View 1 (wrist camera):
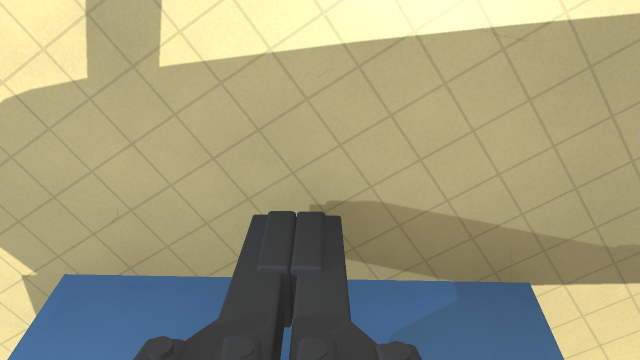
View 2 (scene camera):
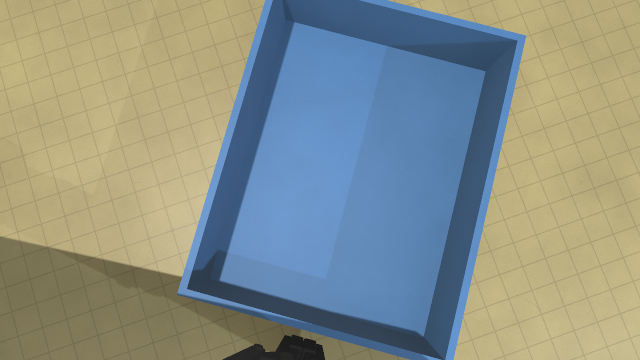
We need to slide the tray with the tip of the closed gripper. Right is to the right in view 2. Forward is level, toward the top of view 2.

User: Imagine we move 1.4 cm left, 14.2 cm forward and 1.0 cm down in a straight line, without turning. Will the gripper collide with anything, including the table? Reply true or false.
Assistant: true
